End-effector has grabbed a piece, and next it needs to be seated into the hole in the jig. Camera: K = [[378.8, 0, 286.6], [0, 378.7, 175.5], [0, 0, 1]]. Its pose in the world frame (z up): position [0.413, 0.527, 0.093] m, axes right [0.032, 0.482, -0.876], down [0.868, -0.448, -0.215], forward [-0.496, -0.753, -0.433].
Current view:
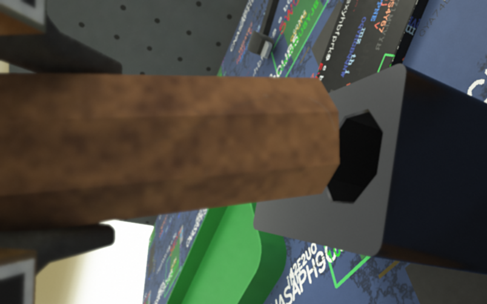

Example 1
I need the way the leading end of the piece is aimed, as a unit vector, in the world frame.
[-0.26, 0.16, -0.95]
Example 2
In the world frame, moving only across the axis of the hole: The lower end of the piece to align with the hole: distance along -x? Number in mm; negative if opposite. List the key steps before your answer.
Move toward the bottom of the picture ≈ 2.3 mm, along [0.77, -0.64, 0.00]
Move to the far side ≈ 13.5 mm, along [-0.64, -0.77, 0.00]
x: 2.3 × 0.77 + 13.5 × -0.64 = -6.9 mm
Final answer: 6.9
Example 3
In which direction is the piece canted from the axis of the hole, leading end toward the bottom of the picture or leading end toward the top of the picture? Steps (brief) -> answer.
Leading end at [309, 136]
50 mm back along its center line: [78, 149]
If it were straight, that would be at [83, 67]
The difference has a component of 79.8 px toward the bottom of the picture
At about 5.26 px/mm, that's 79.8 / 5.26 = 15.2 mm
Its rear end leans asin(15.2 / 50) = 18° that way, so its leading end points toward the top of the picture
Final answer: up
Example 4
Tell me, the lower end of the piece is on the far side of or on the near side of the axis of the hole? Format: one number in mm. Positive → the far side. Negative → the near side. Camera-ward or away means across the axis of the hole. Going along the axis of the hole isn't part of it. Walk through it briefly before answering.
Leading end at [309, 136], hole at [348, 157]
Gap along the axis ≈ 22.0 mm
Pushed straight in, it lands at [378, 157]
Its miss has a component of 27.9 px to the near side
Scale that way ≈ 2.07 px/mm
Offset = 27.9 / 2.07 = 13.5 mm
Final answer: -13.5
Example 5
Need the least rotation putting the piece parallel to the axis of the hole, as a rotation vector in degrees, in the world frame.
[-10, -15, 0]
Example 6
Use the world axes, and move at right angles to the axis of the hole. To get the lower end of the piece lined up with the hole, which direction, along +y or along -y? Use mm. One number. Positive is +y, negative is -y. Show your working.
Move toward the bottom of the picture ≈ 2.3 mm, along [0.77, -0.64, 0.00]
Move to the far side ≈ 13.5 mm, along [-0.64, -0.77, 0.00]
y: 2.3 × -0.64 + 13.5 × -0.77 = -11.9 mm
Final answer: -11.9
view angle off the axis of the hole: 56°
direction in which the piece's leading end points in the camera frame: [0.90, -0.09, 0.42]
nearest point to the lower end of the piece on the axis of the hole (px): [285, 138]
